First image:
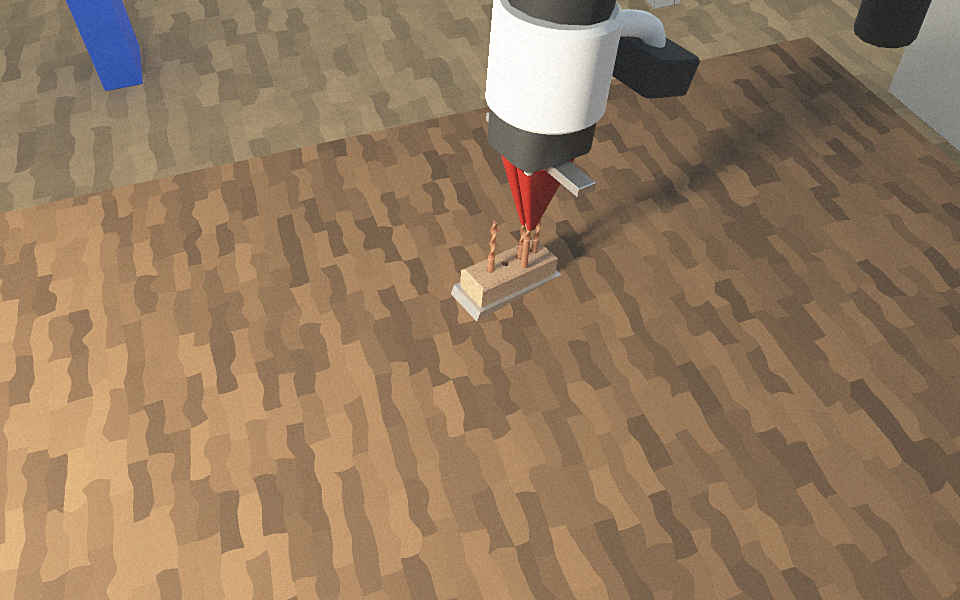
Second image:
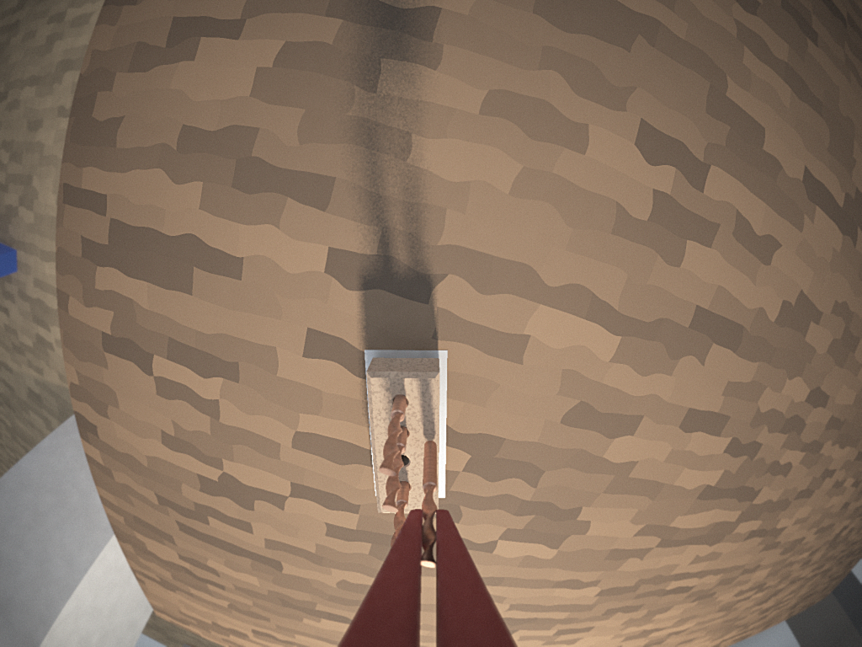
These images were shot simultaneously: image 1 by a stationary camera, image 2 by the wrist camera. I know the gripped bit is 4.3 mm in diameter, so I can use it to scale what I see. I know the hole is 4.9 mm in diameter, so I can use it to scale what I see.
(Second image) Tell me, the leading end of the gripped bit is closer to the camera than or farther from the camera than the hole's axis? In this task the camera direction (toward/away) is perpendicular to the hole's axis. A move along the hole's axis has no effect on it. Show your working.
The second image: leading end at (430, 445), hole at (402, 461)
The first image: leading end at (524, 266), hole at (505, 263)
Let g be the gap along the axis, d the offset away from the second image's camera, and s the offset to the right in the second image
s ≈ 9.4 mm
In the second image it looks -6.8 mm out along the axis: 0.57 g + 0.82 d - 0.05 s = -6.8
In the first image it looks -0.9 mm out along the axis: 0.74 g - 0.39 d - 0.54 s = -0.9
Solving: g = 1.2 mm, d = -8.5 mm
Answer: Closer
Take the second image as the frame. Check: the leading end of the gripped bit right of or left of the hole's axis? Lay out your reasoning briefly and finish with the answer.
Leading end at (430, 445), hole at (402, 461)
Gap along the axis ≈ 1.1 mm
Pushed straight in, it lands at (430, 443)
Its miss has a component of 26.4 px right
Scale that way ≈ 2.82 px/mm
Offset = 26.4 / 2.82 = 9.4 mm
Answer: Right
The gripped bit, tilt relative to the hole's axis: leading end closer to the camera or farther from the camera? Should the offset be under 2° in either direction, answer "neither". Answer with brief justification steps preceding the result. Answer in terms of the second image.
Leading end at (430, 445)
50 mm back along its center line: (428, 554)
If it were straight, that would be at (429, 552)
The difference has a component of 2.8 px farther from the camera
At about 2.64 px/mm, that's 2.8 / 2.64 = 1.1 mm
Its tail end leans asin(1.1 / 50) = 1° that way, so its leading end points closer to the camera
Answer: neither
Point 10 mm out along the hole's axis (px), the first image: (506, 251)
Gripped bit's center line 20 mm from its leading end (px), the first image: (526, 243)
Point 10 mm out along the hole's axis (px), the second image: (400, 477)
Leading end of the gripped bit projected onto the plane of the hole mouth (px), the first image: (523, 267)
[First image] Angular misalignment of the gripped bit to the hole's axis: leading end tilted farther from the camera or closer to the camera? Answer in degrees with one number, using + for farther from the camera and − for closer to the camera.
1
